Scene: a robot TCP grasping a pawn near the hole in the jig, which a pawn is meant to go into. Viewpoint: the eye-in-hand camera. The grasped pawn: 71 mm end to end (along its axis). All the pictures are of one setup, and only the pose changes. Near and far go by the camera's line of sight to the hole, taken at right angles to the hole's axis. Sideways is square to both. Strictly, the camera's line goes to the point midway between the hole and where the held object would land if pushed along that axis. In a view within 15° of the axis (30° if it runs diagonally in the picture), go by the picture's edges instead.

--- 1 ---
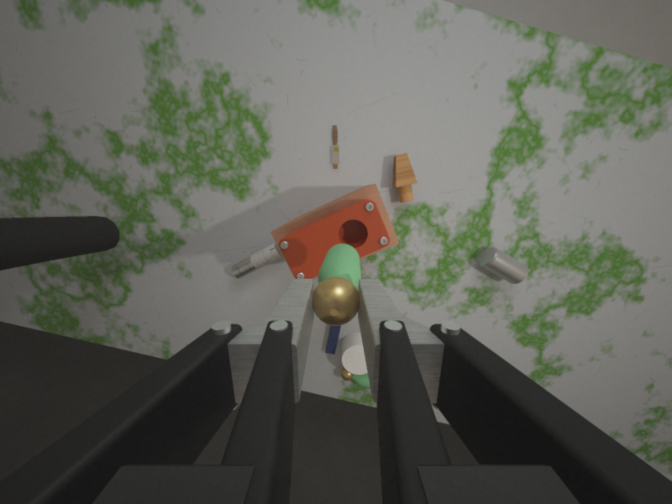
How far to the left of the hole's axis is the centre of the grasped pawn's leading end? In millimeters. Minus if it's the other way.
8.5
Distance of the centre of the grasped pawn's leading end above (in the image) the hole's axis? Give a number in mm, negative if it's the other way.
-10.9
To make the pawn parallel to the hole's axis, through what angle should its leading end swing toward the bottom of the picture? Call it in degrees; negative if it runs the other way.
0
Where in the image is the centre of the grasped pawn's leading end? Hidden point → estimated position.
(342, 260)
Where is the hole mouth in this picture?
(353, 234)
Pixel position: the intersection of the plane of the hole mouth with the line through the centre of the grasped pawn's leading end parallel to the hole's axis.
(342, 247)
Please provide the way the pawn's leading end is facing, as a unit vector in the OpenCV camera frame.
[0.07, -0.25, 0.96]

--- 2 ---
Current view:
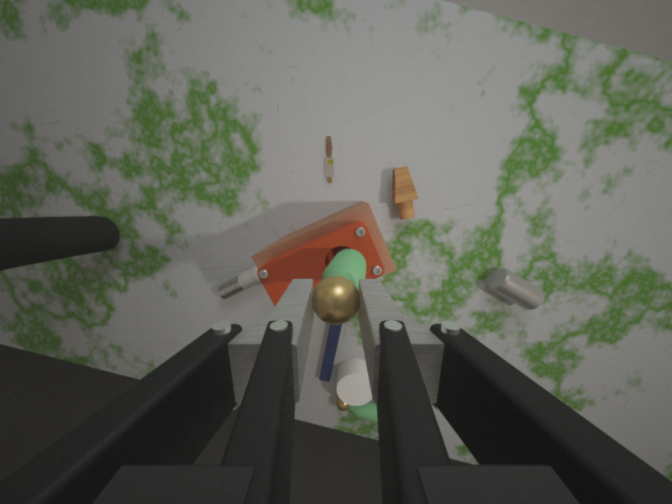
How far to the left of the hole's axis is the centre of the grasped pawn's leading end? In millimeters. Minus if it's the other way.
-5.2
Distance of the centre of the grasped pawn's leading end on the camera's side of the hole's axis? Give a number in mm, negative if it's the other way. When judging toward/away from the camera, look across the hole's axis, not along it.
0.3
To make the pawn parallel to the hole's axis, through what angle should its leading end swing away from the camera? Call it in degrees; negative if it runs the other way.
-2
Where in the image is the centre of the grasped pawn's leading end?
(349, 265)
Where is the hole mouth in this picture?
(341, 262)
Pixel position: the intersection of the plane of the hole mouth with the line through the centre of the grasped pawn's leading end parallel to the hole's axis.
(349, 262)
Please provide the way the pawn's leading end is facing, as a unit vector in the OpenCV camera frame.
[0.15, -0.19, 0.97]

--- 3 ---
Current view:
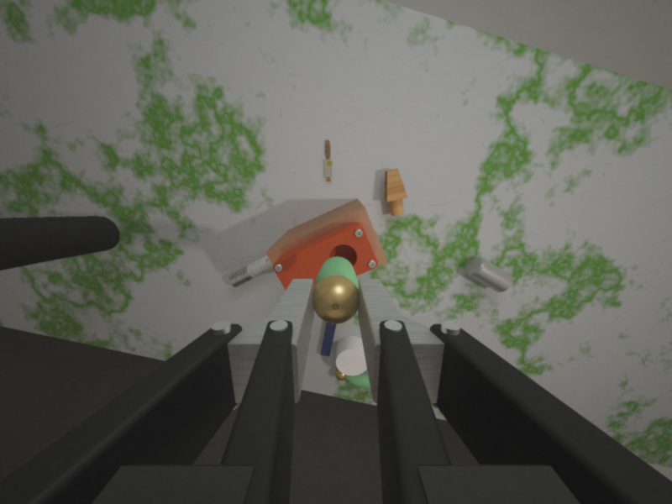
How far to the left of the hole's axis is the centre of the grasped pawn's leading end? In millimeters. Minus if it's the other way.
4.6
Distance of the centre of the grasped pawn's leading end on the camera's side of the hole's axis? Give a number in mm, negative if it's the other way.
3.7
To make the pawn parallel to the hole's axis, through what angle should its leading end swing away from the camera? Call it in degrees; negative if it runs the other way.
-12
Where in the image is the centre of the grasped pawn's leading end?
(337, 273)
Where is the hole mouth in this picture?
(343, 257)
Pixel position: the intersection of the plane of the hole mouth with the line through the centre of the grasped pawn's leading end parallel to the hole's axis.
(338, 253)
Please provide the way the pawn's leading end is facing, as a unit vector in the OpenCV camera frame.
[0.02, -0.09, 1.00]

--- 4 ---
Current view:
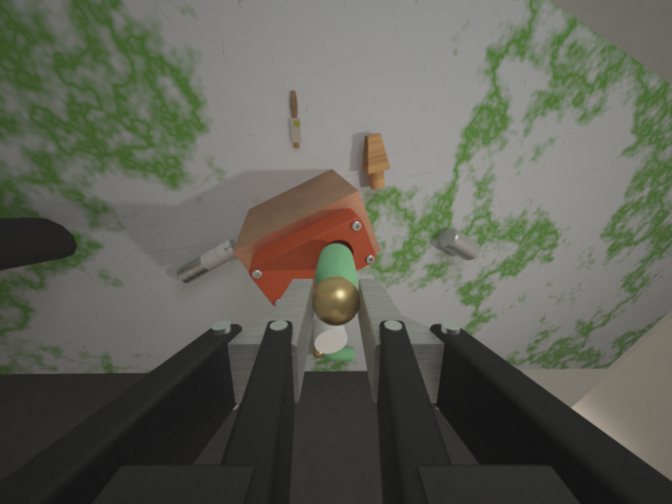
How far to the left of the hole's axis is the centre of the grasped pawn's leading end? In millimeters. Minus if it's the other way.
2.3
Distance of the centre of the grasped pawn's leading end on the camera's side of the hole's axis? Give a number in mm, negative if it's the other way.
3.0
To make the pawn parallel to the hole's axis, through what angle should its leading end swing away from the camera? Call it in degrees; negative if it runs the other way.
-17
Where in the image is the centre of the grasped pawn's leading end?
(336, 259)
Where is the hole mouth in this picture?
(337, 254)
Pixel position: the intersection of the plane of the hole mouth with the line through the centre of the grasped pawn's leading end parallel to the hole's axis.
(333, 252)
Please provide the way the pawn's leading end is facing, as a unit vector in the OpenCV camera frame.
[0.00, -0.26, 0.97]

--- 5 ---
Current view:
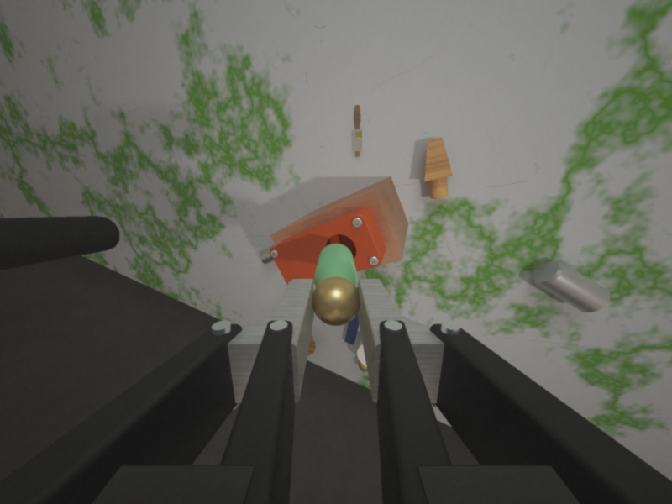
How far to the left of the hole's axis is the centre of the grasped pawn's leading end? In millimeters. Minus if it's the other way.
-2.0
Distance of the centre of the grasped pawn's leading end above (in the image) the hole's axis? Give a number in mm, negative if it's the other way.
-0.5
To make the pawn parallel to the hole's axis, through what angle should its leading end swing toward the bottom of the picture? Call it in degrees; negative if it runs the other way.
-9
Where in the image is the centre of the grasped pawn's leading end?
(336, 259)
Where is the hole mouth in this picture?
(340, 249)
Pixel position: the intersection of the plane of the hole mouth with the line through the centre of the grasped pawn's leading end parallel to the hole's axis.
(343, 250)
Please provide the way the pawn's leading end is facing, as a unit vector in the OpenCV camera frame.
[0.00, -0.26, 0.97]

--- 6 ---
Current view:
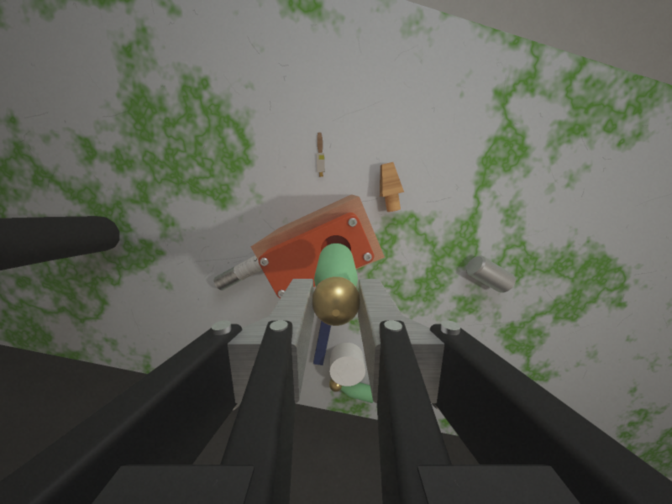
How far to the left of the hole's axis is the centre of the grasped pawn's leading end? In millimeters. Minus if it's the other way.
0.0
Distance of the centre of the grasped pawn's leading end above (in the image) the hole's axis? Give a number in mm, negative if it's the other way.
0.0
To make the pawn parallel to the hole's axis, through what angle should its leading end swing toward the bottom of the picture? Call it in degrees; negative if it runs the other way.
0
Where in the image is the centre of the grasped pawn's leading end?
(336, 259)
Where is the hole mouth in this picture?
(336, 250)
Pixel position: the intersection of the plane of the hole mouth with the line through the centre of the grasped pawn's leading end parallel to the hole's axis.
(336, 250)
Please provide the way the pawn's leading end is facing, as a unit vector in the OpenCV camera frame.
[0.00, -0.26, 0.97]

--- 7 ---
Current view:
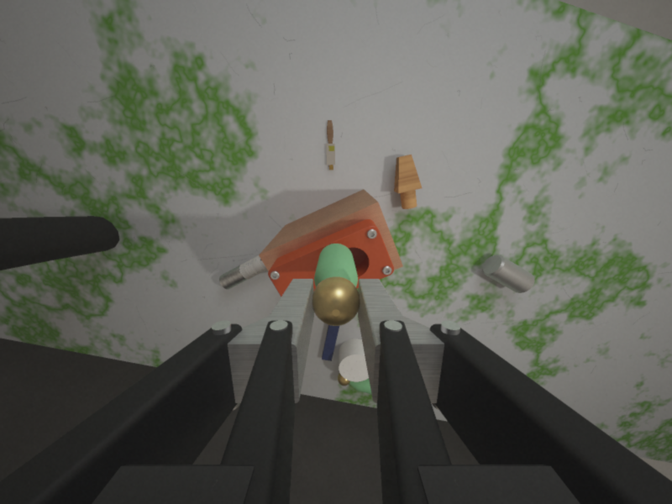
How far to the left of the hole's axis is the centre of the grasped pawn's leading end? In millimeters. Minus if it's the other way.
11.5
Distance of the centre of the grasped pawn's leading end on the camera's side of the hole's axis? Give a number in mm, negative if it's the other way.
7.1
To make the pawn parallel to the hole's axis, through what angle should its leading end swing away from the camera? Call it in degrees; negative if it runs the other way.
-5
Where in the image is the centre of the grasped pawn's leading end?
(336, 259)
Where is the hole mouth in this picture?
(352, 263)
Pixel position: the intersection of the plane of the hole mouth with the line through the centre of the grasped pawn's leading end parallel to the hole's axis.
(336, 255)
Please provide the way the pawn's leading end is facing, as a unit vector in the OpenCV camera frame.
[0.00, -0.26, 0.97]

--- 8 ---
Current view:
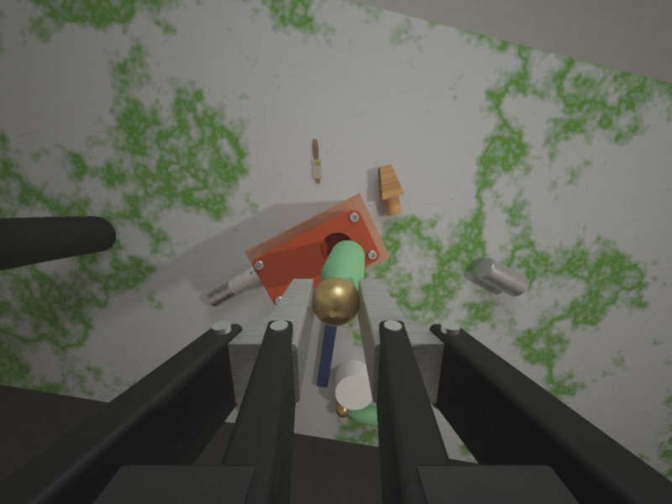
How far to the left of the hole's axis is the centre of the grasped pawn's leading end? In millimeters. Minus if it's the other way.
-6.6
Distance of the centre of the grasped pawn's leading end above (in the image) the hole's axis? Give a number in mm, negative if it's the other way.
-3.4
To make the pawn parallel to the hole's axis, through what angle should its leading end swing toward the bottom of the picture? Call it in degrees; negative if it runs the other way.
8
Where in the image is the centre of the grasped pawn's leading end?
(347, 256)
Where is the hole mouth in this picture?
(337, 249)
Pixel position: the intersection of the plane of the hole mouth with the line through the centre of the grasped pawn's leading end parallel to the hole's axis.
(346, 253)
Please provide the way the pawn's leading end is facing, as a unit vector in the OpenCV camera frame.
[0.13, -0.29, 0.95]
